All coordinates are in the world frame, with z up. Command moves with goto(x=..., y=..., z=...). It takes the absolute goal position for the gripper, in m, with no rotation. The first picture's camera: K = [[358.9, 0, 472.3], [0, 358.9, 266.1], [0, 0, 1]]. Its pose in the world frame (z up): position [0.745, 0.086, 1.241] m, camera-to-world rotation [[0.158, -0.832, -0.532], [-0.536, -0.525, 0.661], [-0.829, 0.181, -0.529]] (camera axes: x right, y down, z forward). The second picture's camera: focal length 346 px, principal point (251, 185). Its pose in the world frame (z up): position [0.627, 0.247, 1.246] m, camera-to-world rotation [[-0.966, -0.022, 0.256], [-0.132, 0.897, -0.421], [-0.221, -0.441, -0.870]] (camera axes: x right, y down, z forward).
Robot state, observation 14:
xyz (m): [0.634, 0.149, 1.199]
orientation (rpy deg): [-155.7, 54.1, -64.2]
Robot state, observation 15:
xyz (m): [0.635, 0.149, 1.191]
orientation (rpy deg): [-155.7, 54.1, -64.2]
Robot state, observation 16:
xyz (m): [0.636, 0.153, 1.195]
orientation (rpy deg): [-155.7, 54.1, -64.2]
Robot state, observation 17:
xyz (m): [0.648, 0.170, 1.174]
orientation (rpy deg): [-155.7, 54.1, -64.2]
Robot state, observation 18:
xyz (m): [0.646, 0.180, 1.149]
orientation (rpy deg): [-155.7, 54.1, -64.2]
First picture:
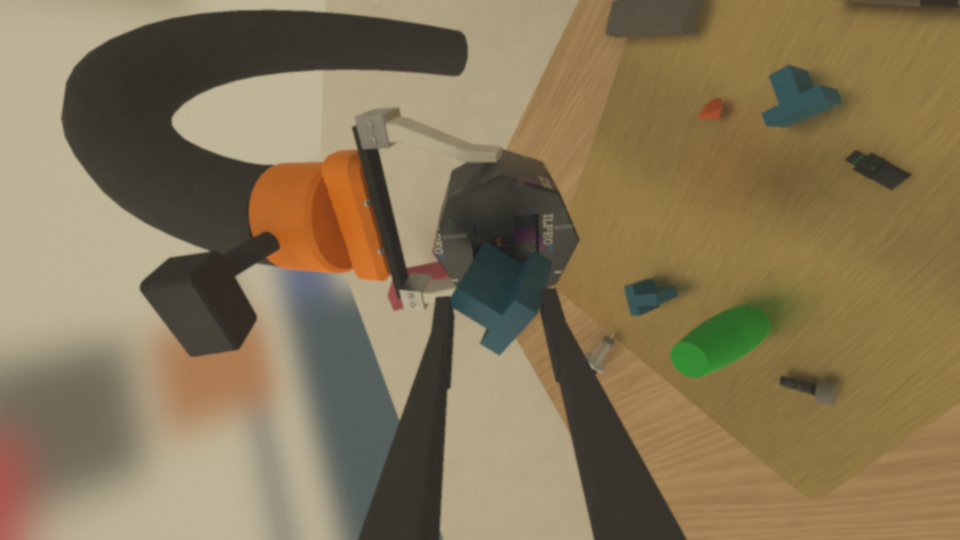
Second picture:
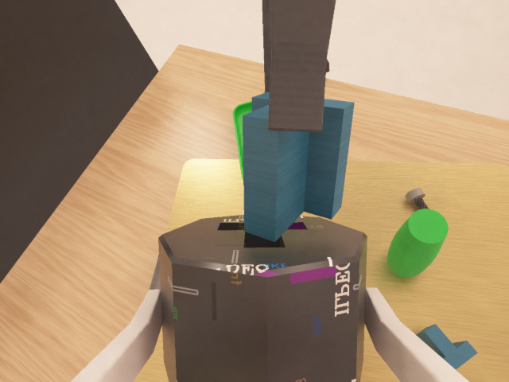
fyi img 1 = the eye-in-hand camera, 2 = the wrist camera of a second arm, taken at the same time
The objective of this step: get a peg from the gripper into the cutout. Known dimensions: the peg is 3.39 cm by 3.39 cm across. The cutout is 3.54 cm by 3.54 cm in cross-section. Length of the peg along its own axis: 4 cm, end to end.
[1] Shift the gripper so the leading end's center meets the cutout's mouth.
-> goto(x=0.653, y=0.187, z=1.147)
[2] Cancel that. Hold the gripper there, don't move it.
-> goto(x=0.646, y=0.180, z=1.149)
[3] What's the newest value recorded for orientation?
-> [-155.7, 54.1, -64.2]
